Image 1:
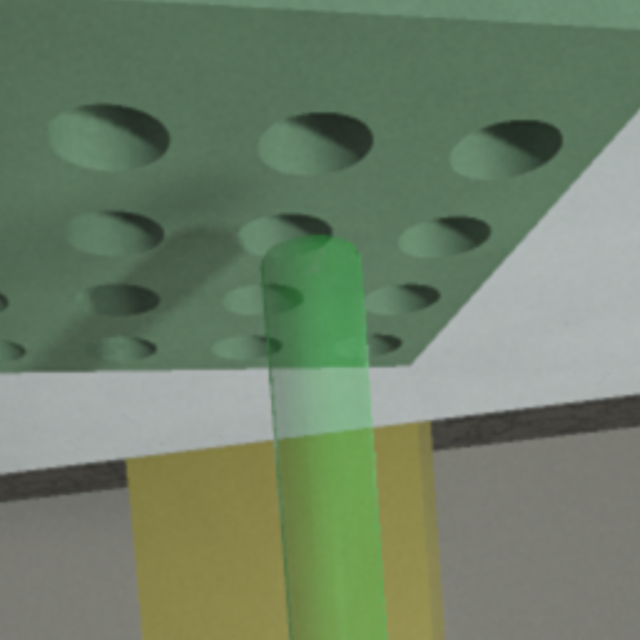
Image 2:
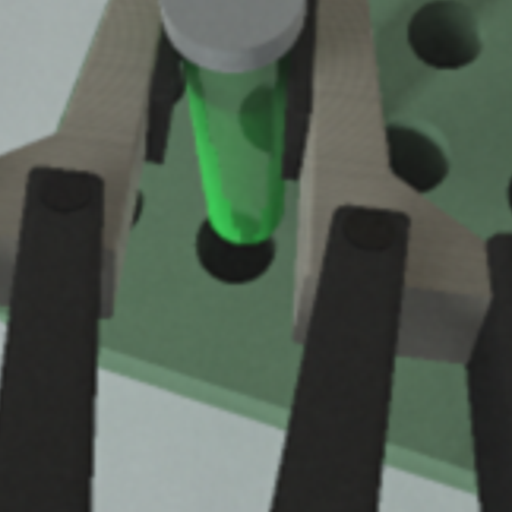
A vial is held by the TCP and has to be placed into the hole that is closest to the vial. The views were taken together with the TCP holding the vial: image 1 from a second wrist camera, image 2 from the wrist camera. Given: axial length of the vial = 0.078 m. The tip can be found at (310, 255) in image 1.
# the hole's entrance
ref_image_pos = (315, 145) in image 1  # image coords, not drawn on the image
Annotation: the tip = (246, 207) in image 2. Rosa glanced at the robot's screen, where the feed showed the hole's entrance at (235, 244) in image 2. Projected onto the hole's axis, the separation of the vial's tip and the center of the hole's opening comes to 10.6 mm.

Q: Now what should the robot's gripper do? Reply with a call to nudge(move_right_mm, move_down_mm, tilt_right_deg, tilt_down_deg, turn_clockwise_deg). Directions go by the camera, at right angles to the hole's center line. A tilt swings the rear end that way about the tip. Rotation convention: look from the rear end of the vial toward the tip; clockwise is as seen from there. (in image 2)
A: nudge(-1.9, 3.2, 0, 1, 0)

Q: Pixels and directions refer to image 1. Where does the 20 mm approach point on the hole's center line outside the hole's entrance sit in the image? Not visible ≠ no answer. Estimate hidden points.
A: (328, 324)

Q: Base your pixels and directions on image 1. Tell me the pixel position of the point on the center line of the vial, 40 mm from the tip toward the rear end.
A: (334, 592)

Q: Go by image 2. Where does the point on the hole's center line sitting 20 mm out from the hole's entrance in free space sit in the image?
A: (231, 211)

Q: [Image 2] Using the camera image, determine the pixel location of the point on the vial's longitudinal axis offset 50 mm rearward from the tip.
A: (238, 88)

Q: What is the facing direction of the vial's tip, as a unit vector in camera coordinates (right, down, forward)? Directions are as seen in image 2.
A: [0.04, 0.38, 0.92]

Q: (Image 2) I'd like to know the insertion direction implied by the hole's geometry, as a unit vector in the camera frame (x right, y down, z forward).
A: [0.04, 0.37, 0.93]

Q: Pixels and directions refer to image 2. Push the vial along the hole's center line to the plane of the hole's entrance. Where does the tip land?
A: (247, 224)

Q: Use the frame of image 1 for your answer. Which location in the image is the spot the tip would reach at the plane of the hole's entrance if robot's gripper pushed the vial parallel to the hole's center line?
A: (303, 162)

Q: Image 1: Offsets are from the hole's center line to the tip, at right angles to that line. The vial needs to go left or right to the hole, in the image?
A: Right
